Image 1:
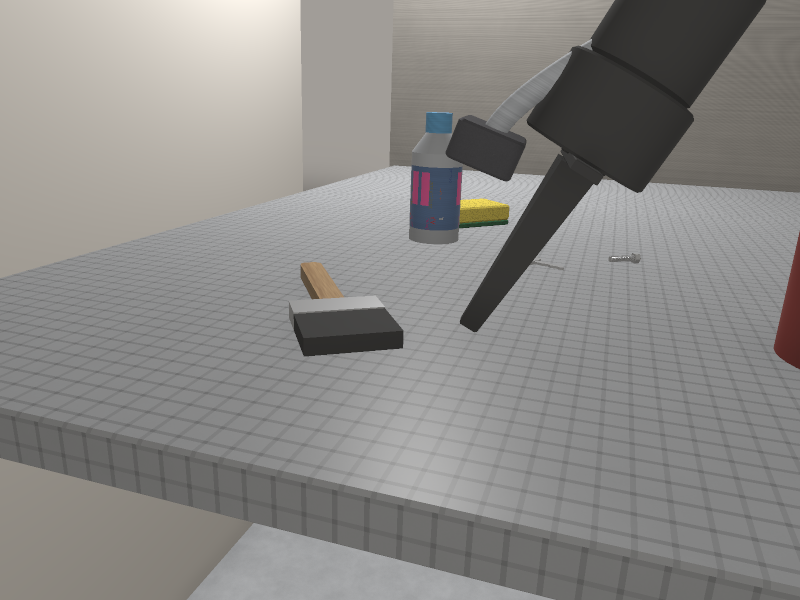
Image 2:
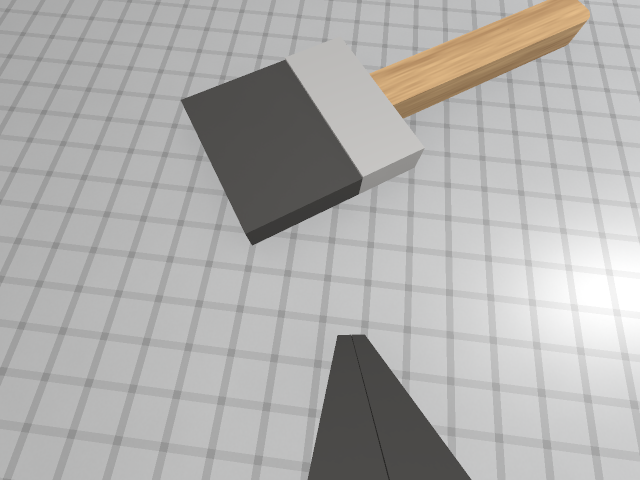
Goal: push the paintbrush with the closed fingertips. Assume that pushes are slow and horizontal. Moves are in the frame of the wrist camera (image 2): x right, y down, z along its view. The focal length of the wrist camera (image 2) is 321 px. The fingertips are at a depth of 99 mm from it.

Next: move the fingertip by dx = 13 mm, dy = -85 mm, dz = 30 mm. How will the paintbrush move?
It slides along with almost no turn.
